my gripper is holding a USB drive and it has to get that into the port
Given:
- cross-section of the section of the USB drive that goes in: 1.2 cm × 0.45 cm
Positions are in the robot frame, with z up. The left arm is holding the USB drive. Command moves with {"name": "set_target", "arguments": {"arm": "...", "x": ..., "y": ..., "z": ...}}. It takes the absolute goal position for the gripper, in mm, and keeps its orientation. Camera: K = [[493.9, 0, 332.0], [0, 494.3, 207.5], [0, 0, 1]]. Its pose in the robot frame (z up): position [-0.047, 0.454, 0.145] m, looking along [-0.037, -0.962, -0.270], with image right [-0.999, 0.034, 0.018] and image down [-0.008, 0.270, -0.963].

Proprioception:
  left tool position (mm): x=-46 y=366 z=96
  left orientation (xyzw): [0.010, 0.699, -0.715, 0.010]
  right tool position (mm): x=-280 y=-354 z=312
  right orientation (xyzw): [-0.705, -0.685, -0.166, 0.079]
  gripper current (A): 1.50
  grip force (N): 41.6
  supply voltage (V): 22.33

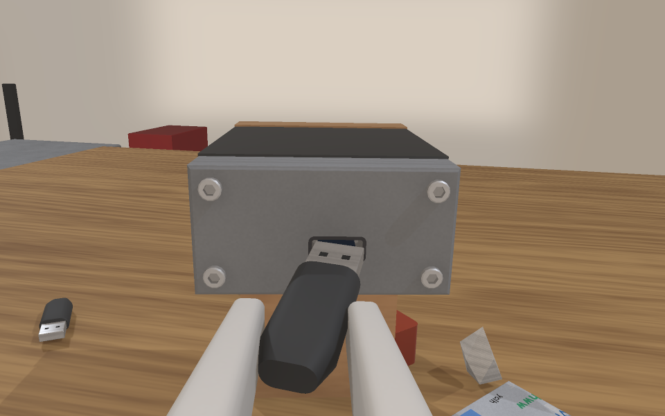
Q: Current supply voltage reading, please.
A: 22.33 V
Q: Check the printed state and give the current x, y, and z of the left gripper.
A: x=-46 y=366 z=96
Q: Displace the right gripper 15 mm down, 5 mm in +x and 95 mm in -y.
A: {"name": "set_target", "arguments": {"arm": "right", "x": -275, "y": -449, "z": 297}}
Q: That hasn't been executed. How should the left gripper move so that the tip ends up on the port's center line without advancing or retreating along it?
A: {"name": "set_target", "arguments": {"arm": "left", "x": -46, "y": 366, "z": 95}}
